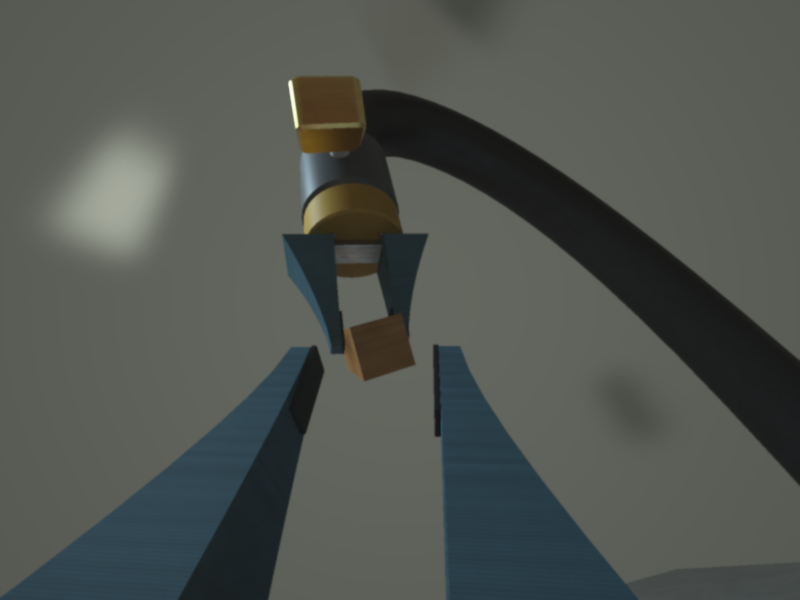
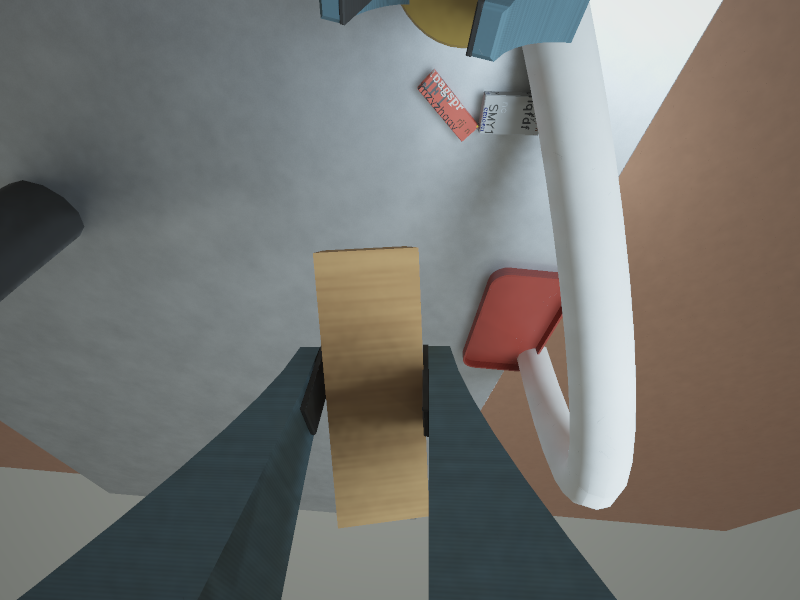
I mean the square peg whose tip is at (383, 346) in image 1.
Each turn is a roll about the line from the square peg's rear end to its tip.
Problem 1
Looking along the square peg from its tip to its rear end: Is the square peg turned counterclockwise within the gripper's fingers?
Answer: Yes
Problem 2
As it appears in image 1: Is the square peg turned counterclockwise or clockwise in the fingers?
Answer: Counterclockwise
